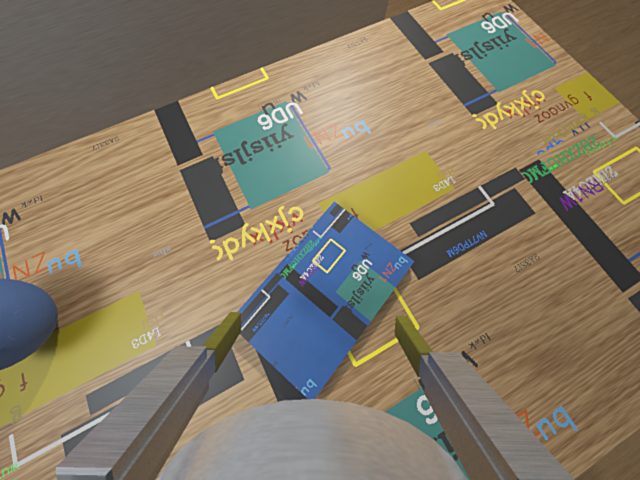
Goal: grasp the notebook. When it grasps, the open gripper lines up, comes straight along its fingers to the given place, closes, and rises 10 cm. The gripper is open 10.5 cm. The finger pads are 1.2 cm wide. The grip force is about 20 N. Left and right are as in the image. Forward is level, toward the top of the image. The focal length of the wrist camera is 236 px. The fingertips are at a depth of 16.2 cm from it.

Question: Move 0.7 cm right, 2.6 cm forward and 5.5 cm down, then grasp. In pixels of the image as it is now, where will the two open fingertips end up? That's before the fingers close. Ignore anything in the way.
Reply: (269, 288) and (381, 290)

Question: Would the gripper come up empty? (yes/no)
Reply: yes

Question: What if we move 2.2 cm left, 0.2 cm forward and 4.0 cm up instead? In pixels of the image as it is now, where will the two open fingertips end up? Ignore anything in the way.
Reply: (176, 322) and (376, 327)

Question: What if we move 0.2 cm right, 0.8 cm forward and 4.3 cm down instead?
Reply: (260, 308) and (381, 311)
